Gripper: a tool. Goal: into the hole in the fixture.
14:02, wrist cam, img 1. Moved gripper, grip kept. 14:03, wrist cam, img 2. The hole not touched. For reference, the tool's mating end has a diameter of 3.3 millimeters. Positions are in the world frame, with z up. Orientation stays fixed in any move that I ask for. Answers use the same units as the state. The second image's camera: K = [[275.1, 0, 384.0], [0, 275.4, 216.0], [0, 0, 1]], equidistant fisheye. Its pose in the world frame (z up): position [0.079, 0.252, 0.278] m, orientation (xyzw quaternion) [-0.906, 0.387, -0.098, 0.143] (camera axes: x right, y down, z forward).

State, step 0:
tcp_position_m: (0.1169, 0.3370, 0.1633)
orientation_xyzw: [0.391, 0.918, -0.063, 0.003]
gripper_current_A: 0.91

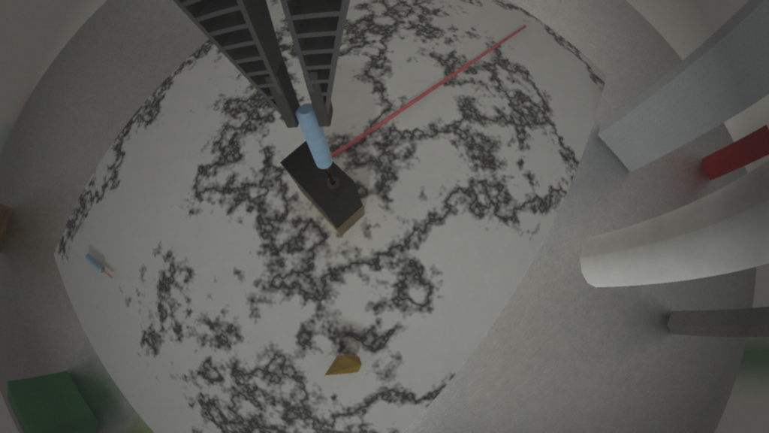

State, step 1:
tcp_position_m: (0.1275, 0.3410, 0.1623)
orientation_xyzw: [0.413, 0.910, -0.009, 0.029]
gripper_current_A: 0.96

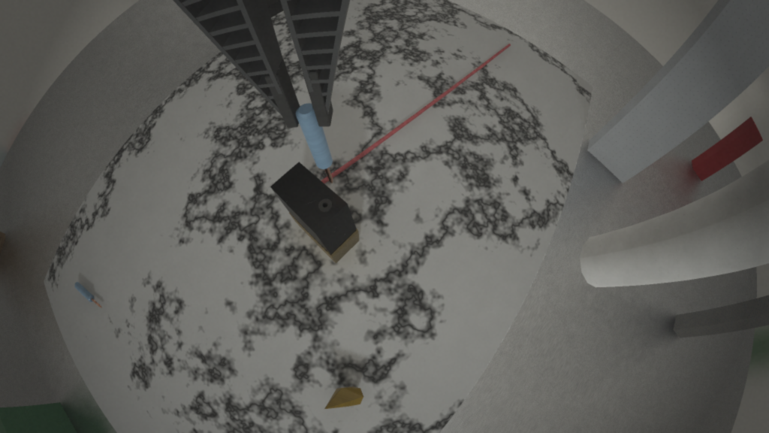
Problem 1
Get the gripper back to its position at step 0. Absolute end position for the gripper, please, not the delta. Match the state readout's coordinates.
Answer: (0.1169, 0.3370, 0.1633)
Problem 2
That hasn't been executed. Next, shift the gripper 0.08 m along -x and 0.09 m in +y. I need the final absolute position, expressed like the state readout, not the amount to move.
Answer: (0.0475, 0.4310, 0.1623)
